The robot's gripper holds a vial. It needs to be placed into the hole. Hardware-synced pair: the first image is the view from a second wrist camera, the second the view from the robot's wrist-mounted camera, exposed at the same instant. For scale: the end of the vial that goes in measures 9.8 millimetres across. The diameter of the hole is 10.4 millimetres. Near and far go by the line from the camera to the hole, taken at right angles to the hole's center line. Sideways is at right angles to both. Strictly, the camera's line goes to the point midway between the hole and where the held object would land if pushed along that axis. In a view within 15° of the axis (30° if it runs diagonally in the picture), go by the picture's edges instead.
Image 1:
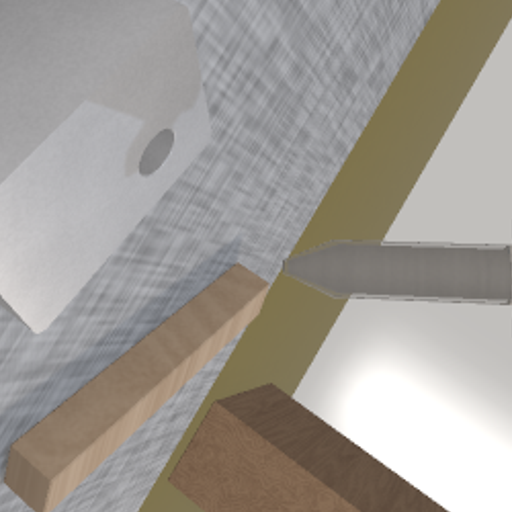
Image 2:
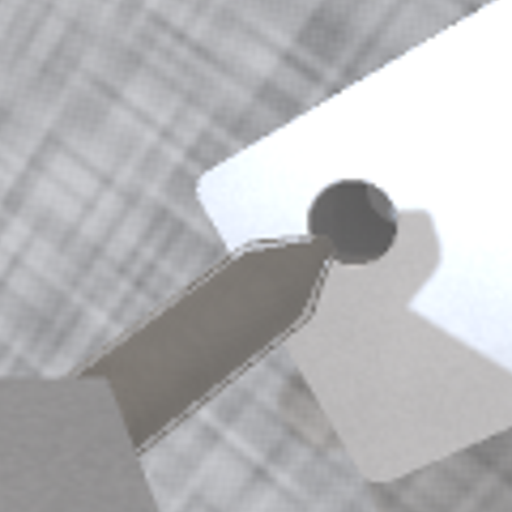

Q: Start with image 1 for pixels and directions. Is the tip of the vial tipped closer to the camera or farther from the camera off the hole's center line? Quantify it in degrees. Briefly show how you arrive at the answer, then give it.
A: If it were straight, the vial would be seen about 76° from end-on
It's seen about 82° from end-on
Its rear end leans 82 - 76 = 6° farther from the camera, so its tip points closer to the camera
Answer: 6 deg closer

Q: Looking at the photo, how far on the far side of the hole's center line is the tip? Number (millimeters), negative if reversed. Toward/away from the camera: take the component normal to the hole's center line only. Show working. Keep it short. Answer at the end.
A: Image 1: tip at (283, 266), hole at (158, 152)
Image 2: tip at (325, 244), hole at (352, 223)
Let g be the gap along the axis, d the offset away from image 1's camera, and s the offset downward in image 1
s ≈ 5.1 mm
In image 1 it looks 29.0 mm out along the axis: 0.9 g + 0.44 d - 0.01 s = 29.0
In image 2 it looks 0.3 mm across the axis (down is positive): -0.97 d - 0.26 s = 0.3
Solving: g = 33.1 mm, d = -1.7 mm
Answer: -1.7

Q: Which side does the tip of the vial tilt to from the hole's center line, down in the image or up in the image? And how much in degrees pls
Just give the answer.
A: 30 deg down
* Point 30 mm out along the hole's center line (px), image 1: (285, 233)
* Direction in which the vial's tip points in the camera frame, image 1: [-0.99, 0.00, 0.17]
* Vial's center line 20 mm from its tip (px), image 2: (201, 339)
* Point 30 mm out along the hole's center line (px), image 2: (289, 264)
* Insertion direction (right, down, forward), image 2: [0.48, -0.14, 0.86]
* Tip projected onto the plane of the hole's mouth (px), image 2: (390, 201)
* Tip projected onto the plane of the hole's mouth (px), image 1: (140, 173)

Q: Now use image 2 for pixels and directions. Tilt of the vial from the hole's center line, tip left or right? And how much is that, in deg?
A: 21 deg right

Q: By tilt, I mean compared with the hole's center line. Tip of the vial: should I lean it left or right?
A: Left.
